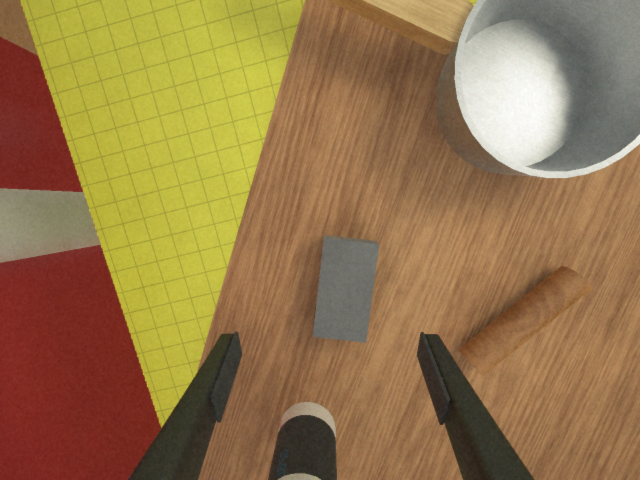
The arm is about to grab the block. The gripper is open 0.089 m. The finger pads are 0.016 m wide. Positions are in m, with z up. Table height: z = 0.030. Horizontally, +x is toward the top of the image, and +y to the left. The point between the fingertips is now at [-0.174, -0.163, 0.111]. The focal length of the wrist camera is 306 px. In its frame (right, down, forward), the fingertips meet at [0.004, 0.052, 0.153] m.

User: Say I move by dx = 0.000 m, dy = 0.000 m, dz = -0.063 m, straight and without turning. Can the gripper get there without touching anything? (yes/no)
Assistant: yes

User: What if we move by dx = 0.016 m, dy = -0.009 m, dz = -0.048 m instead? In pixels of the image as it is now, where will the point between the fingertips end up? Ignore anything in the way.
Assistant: [342, 286]

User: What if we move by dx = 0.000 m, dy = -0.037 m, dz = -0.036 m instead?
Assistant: [389, 317]
